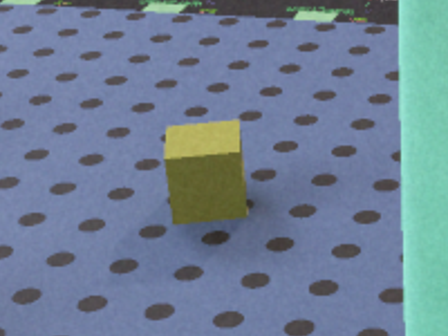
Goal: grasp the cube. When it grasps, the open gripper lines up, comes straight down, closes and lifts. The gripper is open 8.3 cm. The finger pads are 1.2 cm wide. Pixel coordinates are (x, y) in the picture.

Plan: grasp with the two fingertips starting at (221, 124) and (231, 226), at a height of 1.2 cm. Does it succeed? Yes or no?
Yes
